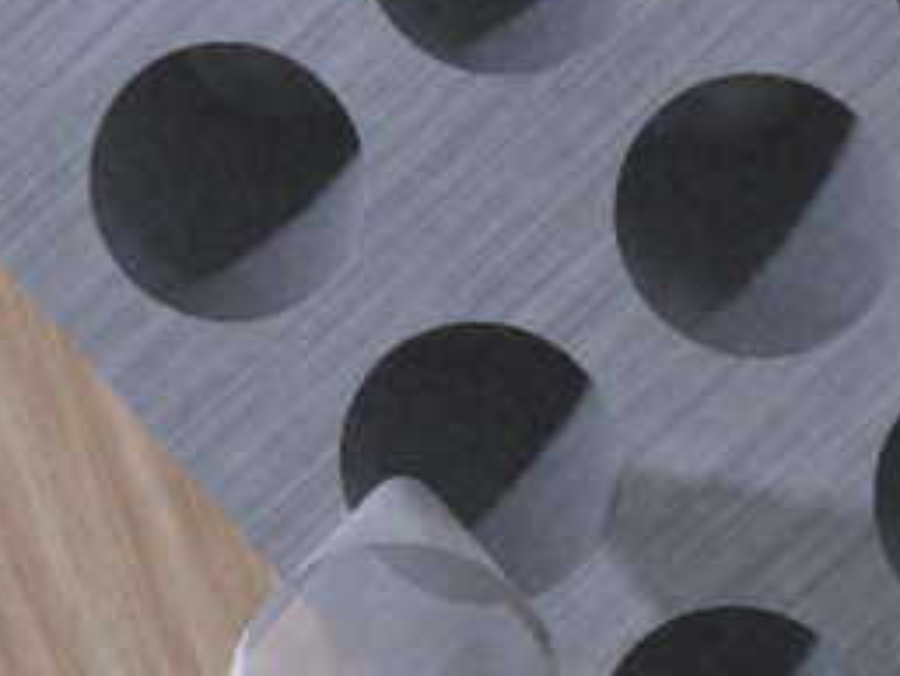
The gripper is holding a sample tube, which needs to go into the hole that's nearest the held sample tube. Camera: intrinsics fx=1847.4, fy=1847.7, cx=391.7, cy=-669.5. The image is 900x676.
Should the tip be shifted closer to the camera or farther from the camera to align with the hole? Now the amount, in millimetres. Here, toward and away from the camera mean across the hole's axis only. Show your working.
Tip at (403, 513), hole at (480, 463)
Gap along the axis ≈ 14.5 mm
Pushed straight in, it lands at (414, 383)
Its miss has a component of 74.7 px closer to the camera
Scale that way ≈ 14.12 px/mm
Offset = 74.7 / 14.12 = 5.3 mm
=> farther, 5.3 mm
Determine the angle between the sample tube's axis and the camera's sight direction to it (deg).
33°
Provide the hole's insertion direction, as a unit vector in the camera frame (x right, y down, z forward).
[0.06, 0.00, 1.00]
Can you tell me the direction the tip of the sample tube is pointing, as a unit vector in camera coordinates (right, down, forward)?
[0.02, 0.00, 1.00]
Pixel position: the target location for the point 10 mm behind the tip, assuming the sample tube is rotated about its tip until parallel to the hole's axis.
(394, 624)
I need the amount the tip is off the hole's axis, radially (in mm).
7.2 mm
